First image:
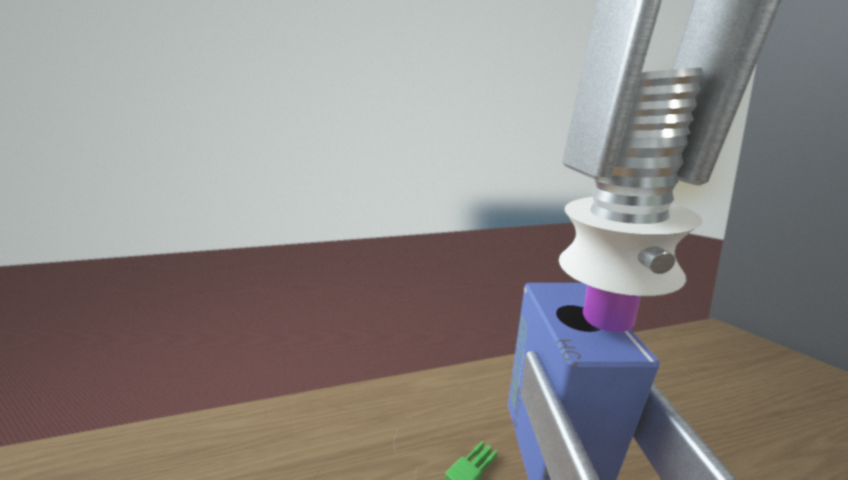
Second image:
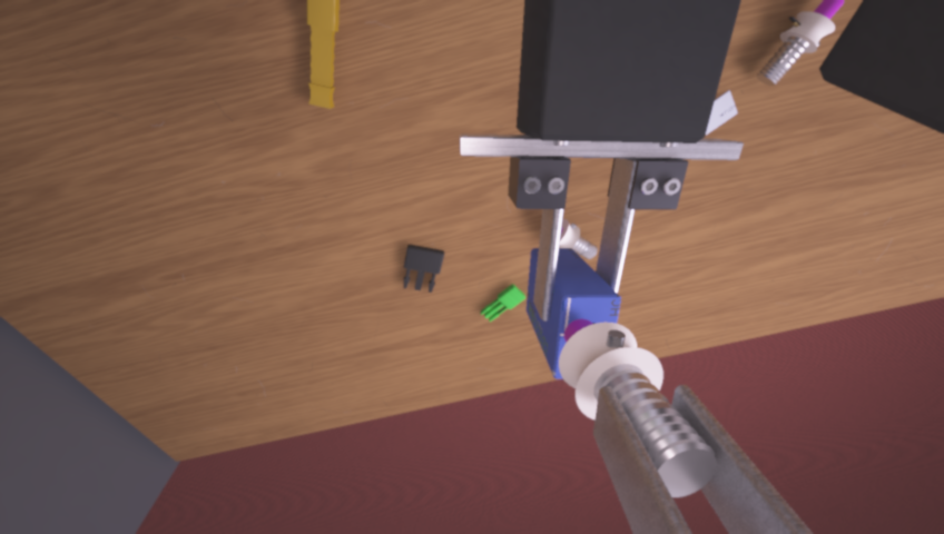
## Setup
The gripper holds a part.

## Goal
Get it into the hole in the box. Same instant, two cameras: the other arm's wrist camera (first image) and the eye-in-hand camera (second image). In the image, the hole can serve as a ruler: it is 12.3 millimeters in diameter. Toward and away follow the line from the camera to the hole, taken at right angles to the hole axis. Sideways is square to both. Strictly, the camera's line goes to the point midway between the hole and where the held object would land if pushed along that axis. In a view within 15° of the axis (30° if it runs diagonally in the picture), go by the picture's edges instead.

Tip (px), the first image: (607,318)
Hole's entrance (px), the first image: (579,317)
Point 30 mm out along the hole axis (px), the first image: (603,214)
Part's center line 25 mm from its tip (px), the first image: (624,230)
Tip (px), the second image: (578,332)
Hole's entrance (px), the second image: (589,337)
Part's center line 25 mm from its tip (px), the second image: (612,376)
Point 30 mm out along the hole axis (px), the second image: (625,391)
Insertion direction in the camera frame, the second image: [-0.06, -0.36, 0.93]
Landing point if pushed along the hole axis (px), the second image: (576,328)
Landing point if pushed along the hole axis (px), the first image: (605,326)
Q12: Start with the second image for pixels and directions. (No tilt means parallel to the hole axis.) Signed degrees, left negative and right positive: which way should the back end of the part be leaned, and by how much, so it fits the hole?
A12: -3.2°
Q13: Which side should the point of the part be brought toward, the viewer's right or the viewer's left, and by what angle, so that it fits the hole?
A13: The viewer's right, 3.2°
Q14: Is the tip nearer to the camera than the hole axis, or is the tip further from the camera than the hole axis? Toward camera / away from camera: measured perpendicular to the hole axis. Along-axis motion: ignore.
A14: Nearer
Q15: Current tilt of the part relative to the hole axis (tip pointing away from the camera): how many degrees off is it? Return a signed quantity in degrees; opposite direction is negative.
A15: -2.3
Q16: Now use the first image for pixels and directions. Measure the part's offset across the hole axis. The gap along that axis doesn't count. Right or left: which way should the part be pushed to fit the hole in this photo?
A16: It should be pushed to the left.
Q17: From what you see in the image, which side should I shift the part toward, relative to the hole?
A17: The left
